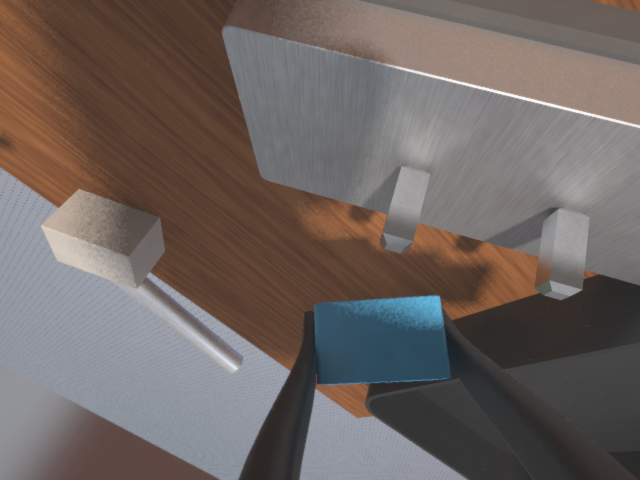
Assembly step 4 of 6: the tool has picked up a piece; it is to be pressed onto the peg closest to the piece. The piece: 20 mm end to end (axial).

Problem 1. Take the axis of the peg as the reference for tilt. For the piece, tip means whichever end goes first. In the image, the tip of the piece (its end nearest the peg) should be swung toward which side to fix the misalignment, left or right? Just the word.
right

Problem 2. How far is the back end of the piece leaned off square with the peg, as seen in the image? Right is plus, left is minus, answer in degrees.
20°

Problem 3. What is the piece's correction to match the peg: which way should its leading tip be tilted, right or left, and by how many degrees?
Right, 20 degrees

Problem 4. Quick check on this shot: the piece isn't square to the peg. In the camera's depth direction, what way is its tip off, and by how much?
Toward the camera, 3°

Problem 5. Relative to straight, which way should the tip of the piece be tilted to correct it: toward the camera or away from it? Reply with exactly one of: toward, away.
away

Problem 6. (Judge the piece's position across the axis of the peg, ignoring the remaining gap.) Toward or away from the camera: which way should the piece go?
Toward the camera

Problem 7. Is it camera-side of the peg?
No.

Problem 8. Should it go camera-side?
Yes.
